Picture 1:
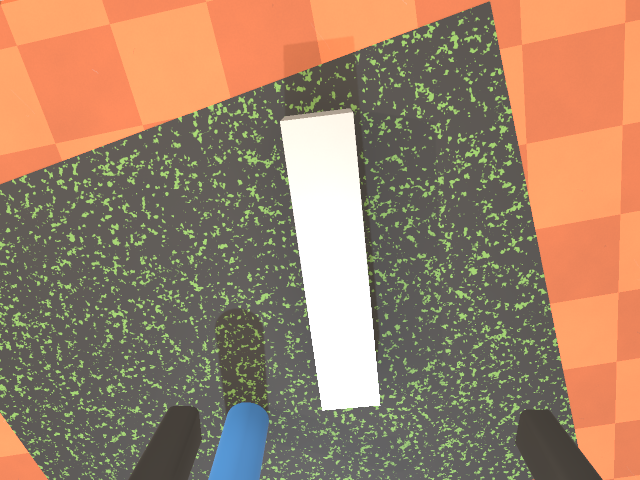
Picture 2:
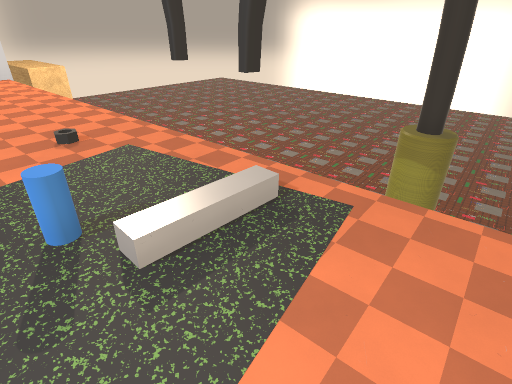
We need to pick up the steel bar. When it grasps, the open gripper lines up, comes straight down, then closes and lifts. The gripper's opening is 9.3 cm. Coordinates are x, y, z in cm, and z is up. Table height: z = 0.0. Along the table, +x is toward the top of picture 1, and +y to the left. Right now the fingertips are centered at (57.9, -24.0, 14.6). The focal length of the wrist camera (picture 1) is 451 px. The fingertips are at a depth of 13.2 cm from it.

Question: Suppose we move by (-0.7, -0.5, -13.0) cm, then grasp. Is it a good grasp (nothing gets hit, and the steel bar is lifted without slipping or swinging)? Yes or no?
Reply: Yes

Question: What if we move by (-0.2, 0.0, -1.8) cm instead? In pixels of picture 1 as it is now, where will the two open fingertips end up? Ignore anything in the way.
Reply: (215, 389) and (494, 391)

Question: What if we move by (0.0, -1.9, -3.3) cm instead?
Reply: (277, 359) and (533, 361)

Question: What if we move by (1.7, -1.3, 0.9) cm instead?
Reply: (233, 397) and (589, 400)

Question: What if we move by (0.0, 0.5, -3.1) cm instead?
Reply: (209, 361) and (468, 363)
